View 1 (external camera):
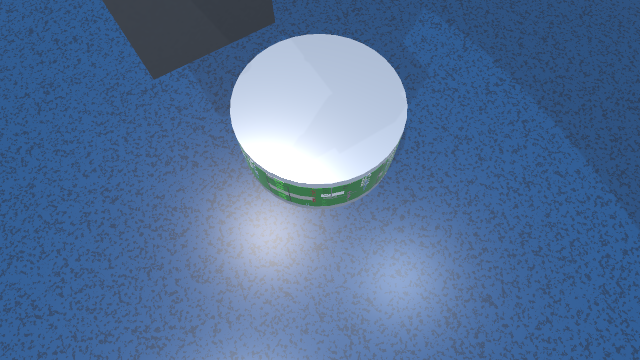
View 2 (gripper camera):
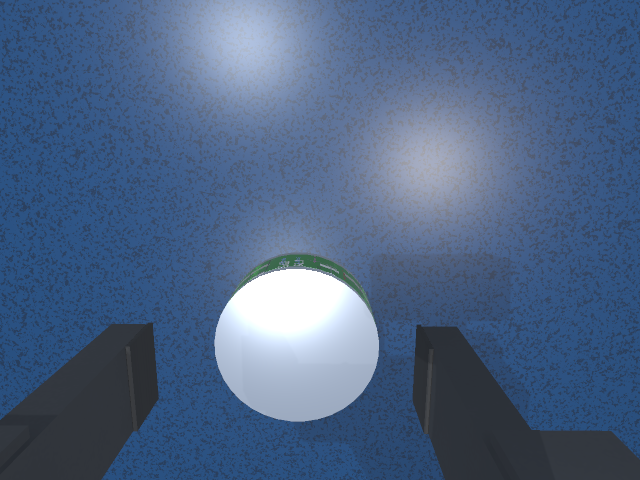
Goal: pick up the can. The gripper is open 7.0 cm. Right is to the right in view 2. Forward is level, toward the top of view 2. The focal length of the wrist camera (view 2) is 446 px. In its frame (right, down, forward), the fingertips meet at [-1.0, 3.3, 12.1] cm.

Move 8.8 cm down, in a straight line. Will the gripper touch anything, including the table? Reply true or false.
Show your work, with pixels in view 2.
Path of the gripper's tip: [284, 361] to [300, 270]
Height above the table: 13.7 cm to 4.9 cm
Nothing is in the way.
Answer: false
